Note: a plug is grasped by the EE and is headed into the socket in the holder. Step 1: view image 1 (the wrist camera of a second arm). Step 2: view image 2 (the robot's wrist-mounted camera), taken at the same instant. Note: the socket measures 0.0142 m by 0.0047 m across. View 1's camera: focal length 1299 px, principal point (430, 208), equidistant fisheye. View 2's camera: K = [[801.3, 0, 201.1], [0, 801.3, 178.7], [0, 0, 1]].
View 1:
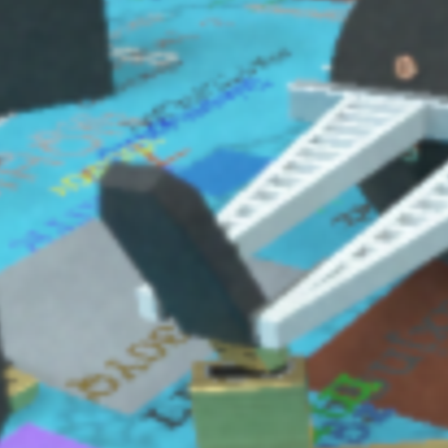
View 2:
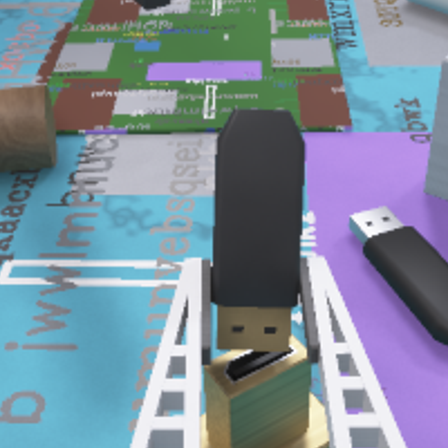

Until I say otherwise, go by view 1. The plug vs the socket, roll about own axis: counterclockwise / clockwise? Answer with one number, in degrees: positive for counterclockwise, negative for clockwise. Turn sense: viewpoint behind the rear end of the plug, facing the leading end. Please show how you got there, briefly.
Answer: Across its leading end, its midline runs from (245, 367) to (256, 345)
Matched to the socket, that would run from (252, 366) to (250, 345)
So it's rolled about 32° clockwise
Final answer: -32

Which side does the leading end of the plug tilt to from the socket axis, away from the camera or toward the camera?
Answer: away

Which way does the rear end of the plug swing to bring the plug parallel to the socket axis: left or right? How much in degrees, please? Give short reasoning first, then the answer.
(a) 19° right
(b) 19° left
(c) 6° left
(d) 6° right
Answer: Leading end at (251, 356)
30 mm back along its center line: (175, 244)
If it were straight, that would be at (234, 190)
The difference has a component of 62.9 px left
At about 6.47 px/mm, that's 62.9 / 6.47 = 9.7 mm
Its rear end leans asin(9.7 / 30) = 19° that way, so its leading end points right
Final answer: a
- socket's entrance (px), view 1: (248, 371)
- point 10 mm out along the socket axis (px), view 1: (242, 319)
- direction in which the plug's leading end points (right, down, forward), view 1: [0.28, 0.64, 0.71]
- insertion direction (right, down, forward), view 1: [0.03, 0.91, 0.40]
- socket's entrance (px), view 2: (257, 359)
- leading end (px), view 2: (252, 347)
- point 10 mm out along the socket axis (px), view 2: (257, 322)
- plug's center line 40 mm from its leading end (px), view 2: (260, 140)
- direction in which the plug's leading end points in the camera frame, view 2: [-0.03, 0.99, 0.12]
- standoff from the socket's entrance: 3.2 mm
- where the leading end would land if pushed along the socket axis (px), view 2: (252, 359)
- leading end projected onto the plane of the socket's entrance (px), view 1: (253, 372)

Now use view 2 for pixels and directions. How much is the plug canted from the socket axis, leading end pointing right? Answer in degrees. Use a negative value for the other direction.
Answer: -2
